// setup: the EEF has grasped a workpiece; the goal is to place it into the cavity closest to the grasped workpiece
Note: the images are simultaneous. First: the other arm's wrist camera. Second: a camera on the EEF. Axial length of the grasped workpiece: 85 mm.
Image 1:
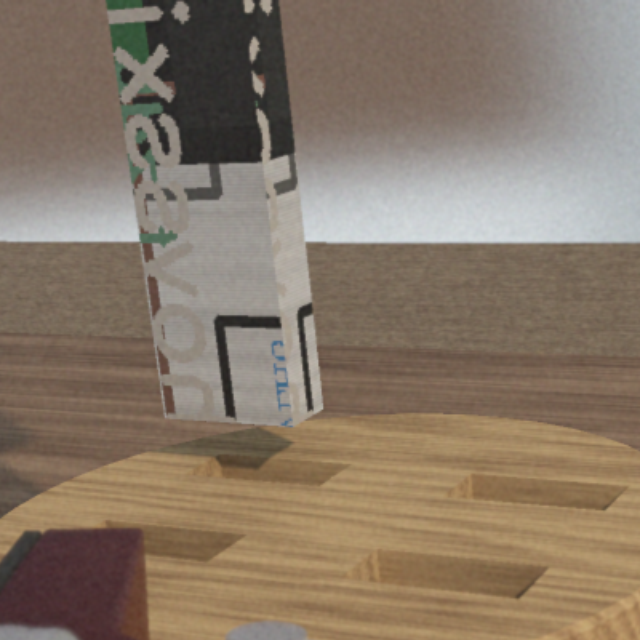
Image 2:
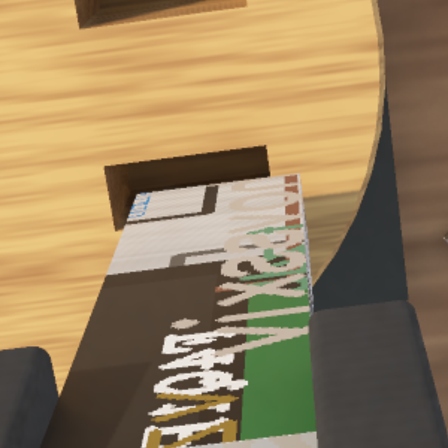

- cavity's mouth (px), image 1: (267,469)
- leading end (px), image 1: (243,413)
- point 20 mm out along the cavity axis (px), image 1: (250,332)
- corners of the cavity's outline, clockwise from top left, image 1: (184,474), (219,454), (351,464), (319,486)
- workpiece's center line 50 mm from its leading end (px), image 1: (198,55)
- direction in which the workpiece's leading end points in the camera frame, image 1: [0.09, 0.95, 0.30]
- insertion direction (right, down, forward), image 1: [0.09, 0.95, 0.30]
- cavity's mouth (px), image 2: (189,188)
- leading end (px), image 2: (222,214)
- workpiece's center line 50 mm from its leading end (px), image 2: (205,343)
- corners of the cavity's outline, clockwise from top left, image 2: (103,166), (266,144), (275,210), (114,231)
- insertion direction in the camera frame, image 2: [0.00, -0.34, 0.94]
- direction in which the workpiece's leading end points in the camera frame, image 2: [0.00, -0.34, 0.94]
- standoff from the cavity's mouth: 0.0073 m
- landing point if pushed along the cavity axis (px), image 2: (224,201)
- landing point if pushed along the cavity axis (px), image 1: (249,461)
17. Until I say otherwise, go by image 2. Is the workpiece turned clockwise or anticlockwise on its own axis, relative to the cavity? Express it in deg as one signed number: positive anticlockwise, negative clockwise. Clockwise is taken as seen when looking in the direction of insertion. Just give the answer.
0.0
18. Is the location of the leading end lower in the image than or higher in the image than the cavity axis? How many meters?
lower, 0.0017 m
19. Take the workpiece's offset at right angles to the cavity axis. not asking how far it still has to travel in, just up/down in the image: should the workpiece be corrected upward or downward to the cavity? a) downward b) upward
b
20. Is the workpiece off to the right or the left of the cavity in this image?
The right
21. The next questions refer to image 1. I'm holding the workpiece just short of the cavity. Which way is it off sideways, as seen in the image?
Left.
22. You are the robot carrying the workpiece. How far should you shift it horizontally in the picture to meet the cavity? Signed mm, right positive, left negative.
+2.4 mm
